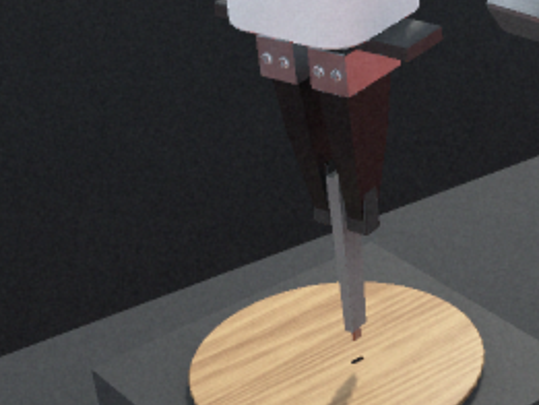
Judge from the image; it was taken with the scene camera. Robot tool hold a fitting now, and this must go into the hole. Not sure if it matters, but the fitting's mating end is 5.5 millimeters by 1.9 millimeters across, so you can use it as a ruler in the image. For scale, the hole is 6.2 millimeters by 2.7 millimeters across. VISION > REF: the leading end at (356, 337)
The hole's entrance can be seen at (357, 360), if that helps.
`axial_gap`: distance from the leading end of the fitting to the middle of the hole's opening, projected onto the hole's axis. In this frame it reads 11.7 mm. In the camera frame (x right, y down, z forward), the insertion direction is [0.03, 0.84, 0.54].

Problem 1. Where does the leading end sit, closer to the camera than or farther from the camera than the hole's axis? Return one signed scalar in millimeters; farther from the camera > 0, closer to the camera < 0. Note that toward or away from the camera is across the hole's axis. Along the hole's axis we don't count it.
-1
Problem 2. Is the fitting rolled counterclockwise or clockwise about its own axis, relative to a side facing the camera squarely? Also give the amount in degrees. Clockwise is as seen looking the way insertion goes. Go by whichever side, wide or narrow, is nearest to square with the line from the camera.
Unclear from this view: probably between 69 deg clockwise and 5 deg clockwise. I'd look again from closer, or from another side.
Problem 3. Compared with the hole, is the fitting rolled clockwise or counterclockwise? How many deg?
Unclear from this view: probably between 10 deg counterclockwise and 75 deg counterclockwise. I'd look again from closer, or from another side.
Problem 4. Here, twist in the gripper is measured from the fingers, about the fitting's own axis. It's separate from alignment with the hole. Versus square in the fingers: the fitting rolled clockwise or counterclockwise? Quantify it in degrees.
Hard to tell from this view: probably between 11 deg clockwise and 54 deg counterclockwise. A closer look or another angle would help.
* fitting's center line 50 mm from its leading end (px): (347, 228)
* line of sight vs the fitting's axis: 60 deg
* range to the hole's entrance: 67.9 cm
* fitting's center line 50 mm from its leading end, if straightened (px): (345, 232)
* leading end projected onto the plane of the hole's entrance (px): (359, 361)
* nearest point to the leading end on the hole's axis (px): (355, 336)
